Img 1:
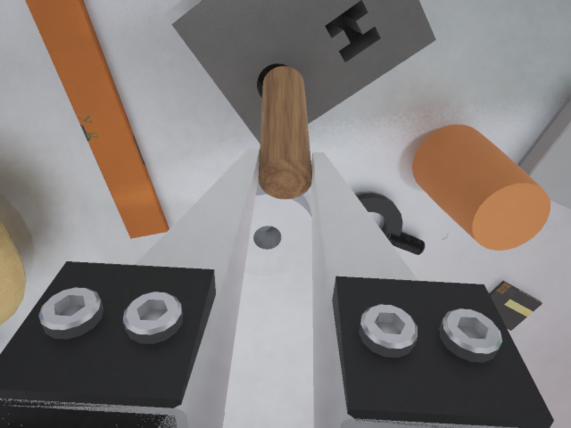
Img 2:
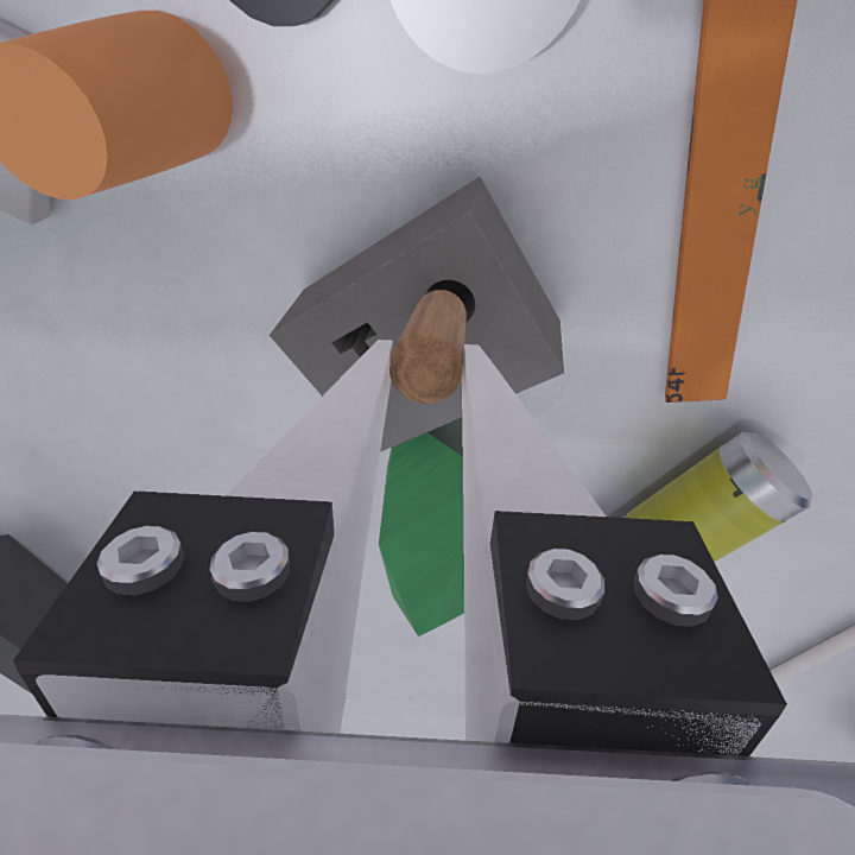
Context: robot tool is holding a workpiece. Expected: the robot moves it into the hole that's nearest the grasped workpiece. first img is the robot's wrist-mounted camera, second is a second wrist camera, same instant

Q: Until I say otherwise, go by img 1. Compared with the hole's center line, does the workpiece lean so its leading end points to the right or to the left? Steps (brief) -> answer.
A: Leading end at (283, 83)
30 mm back along its center line: (284, 139)
If it were straight, that would be at (292, 110)
The difference has a component of 7.5 px to the left
At about 3.88 px/mm, that's 7.5 / 3.88 = 1.9 mm
Its back end leans asin(1.9 / 30) = 4° that way, so its leading end points to the right
Final answer: Right

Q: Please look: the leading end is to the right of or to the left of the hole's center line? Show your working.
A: Leading end at (283, 83), hole at (277, 84)
Gap along the axis ≈ 3.5 mm
Pushed straight in, it lands at (282, 80)
Its miss has a component of 5.3 px to the right
Scale that way ≈ 3.1 px/mm
Offset = 5.3 / 3.1 = 1.7 mm
Final answer: Right

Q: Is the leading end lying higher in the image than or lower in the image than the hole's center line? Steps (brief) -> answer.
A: Leading end at (283, 83), hole at (277, 84)
Gap along the axis ≈ 3.5 mm
Pushed straight in, it lands at (282, 80)
Its miss has a component of 4.1 px toward the top of the picture
Scale that way ≈ 3.18 px/mm
Offset = 4.1 / 3.18 = 1.3 mm
Final answer: Higher

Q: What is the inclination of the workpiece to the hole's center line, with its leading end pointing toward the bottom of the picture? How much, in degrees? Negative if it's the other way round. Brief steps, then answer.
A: Leading end at (283, 83)
30 mm back along its center line: (284, 139)
If it were straight, that would be at (292, 110)
The difference has a component of 30.2 px toward the bottom of the picture
At about 3.78 px/mm, that's 30.2 / 3.78 = 8.0 mm
Its back end leans asin(8.0 / 30) = 15° that way, so its leading end points toward the top of the picture
Final answer: -15
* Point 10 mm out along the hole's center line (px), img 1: (279, 92)
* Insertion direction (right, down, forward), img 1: [-0.08, -0.50, 0.86]
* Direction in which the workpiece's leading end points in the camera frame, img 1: [-0.01, -0.72, 0.70]
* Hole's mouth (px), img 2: (449, 304)
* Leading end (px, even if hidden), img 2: (440, 315)
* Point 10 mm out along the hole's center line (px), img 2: (444, 323)
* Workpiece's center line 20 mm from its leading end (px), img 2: (435, 333)
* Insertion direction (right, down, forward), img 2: [0.15, -0.62, 0.77]
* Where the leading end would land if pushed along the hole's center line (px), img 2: (442, 308)

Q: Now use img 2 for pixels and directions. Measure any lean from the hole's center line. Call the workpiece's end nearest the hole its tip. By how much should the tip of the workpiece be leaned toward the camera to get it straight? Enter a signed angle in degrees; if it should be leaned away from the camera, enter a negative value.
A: 16°

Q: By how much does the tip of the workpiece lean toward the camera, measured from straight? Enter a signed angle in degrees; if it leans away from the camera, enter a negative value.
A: -16°

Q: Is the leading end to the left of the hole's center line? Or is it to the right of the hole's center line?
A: Left

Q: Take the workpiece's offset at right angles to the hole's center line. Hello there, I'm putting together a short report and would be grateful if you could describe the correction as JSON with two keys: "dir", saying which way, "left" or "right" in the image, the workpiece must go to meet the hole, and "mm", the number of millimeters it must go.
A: {"dir": "right", "mm": 1.4}
